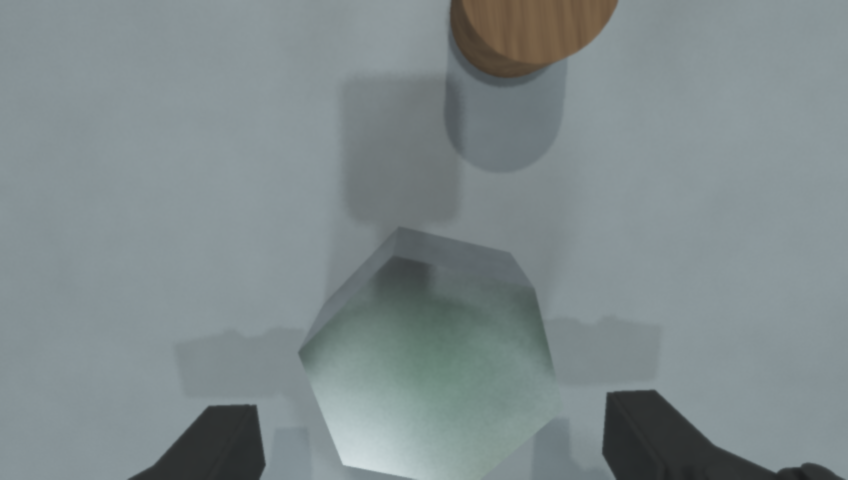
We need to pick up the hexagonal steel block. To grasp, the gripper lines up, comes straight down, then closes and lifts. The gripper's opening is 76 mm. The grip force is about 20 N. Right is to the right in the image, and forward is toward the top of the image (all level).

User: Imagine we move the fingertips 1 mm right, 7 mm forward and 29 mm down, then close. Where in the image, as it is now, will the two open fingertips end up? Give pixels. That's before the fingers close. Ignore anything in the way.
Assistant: (299, 342) and (569, 332)

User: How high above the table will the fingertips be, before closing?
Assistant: 18 mm

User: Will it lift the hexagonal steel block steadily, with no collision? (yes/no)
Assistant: yes

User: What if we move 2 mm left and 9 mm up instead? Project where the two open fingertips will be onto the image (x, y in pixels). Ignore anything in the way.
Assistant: (234, 466) and (610, 453)
